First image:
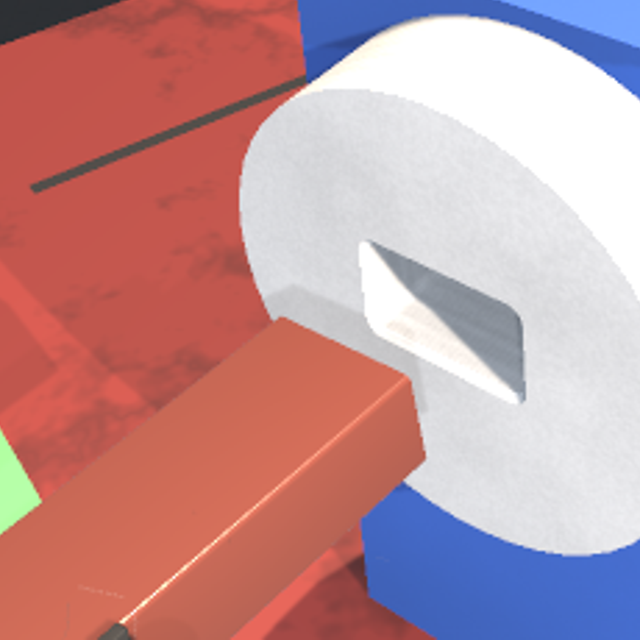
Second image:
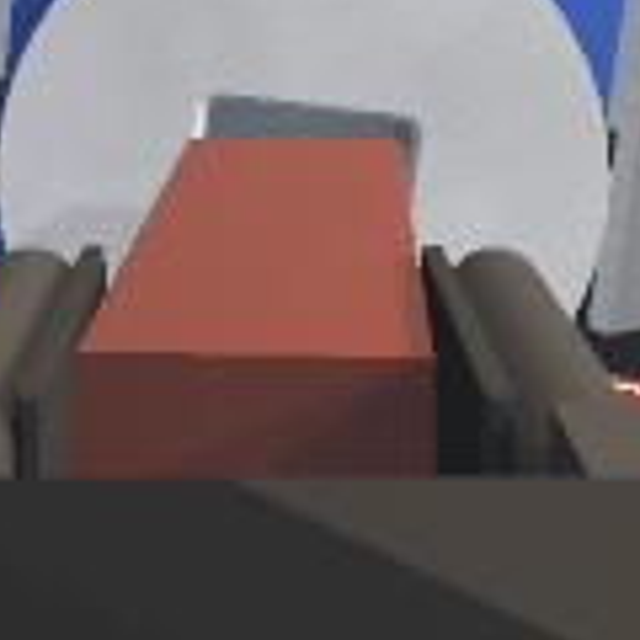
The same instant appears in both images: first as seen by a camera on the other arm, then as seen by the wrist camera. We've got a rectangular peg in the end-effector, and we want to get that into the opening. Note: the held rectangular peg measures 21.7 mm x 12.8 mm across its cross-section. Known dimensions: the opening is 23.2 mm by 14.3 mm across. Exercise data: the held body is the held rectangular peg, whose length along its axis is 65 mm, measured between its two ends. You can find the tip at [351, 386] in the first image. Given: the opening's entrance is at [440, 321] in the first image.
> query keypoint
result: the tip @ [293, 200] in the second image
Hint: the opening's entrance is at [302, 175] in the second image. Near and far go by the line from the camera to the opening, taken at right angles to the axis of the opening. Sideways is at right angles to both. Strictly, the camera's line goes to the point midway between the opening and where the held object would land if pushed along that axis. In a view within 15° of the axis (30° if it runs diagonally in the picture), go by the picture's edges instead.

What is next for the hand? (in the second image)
Tilt the rectangular peg's back end 3° right, pivoting on its tip. Twist it 7° clockwise, as seen from its back end. Shift the rectangular peg 1.3 mm right and 1.1 mm down in the image. Then push it straight in.
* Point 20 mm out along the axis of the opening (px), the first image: [338, 418]
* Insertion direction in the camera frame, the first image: [0.65, -0.44, 0.62]
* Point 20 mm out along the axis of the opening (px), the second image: [307, 221]
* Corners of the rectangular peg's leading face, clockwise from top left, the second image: [186, 137], [401, 140], [399, 263], [187, 259]
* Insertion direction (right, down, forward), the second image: [0.00, -0.14, 0.99]
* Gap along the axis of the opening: 15.8 mm
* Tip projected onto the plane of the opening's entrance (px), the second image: [291, 165]
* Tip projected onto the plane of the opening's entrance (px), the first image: [431, 311]
